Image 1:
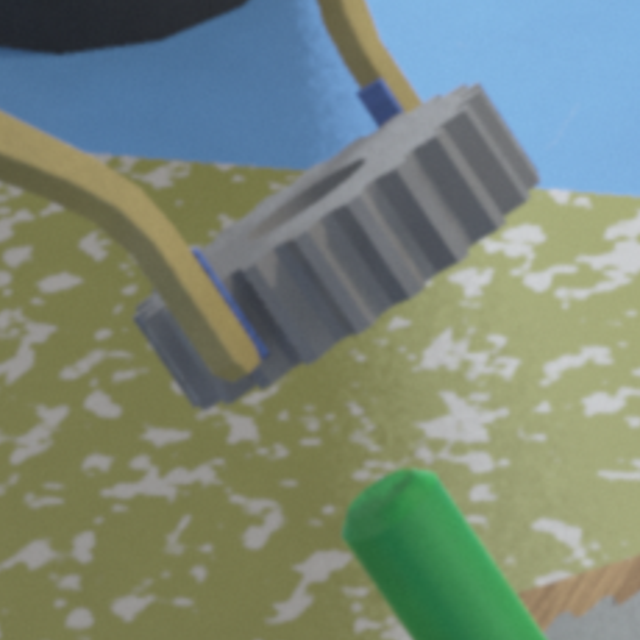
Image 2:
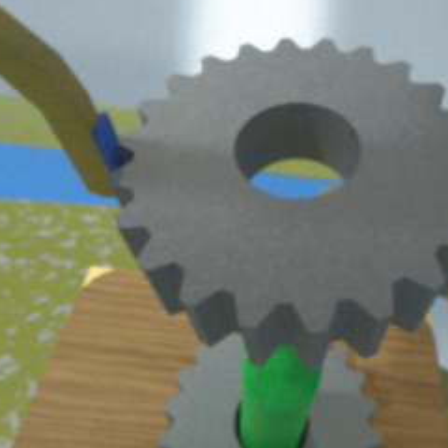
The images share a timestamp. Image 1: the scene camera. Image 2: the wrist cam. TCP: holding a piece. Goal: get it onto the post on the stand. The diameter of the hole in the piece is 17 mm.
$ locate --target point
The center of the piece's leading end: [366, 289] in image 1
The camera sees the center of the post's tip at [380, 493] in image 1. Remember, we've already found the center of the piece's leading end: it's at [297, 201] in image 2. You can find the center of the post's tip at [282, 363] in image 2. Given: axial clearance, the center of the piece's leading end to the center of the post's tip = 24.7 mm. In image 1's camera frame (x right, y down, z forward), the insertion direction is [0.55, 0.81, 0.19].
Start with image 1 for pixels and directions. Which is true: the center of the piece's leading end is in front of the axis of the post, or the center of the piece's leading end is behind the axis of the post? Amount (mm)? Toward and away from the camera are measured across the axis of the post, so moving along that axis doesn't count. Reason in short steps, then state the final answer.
Image 1: leading end at [366, 289], post at [380, 493]
Image 2: leading end at [297, 201], post at [282, 363]
Let g be the gap along the axis, d the offset away from image 1's camera, and s the offset to the right in image 1
s ≈ 12.2 mm
In image 1 it looks 20.5 mm out along the axis: 0.95 g + 0.31 d = 20.5
In image 2 it looks 22.8 mm out along the axis: 0.35 g - 0.68 d + 0.65 s = 22.8
Solving: g = 24.6 mm, d = -9.2 mm
Answer: 9.2 mm in front
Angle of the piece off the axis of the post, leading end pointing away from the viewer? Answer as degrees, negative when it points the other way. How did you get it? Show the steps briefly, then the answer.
If it were straight, the piece would be seen about 75° from end-on
It's seen about 81° from end-on
Its rear end leans 81 - 75 = 6° away from the viewer, so its leading end points toward the viewer
Answer: -6
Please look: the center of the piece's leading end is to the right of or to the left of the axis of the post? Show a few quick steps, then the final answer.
Leading end at [366, 289], post at [380, 493]
Gap along the axis ≈ 24.7 mm
Pushed straight on, it lands at [478, 456]
Its miss has a component of 101.9 px to the right
Scale that way ≈ 8.33 px/mm
Offset = 101.9 / 8.33 = 12.2 mm
Answer: right
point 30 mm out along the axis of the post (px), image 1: [245, 294]
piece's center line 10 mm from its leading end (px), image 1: [318, 219]
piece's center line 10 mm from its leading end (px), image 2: [297, 159]
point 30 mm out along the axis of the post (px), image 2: [300, 271]
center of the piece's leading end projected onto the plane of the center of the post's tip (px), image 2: [285, 281]
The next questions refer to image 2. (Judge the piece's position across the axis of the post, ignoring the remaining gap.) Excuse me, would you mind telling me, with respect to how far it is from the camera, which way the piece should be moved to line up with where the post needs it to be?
Nearer the camera
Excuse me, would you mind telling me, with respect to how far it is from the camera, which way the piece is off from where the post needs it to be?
Too far from the camera
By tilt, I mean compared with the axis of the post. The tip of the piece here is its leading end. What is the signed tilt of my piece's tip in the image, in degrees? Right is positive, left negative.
5°
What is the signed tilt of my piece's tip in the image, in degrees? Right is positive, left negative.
5°
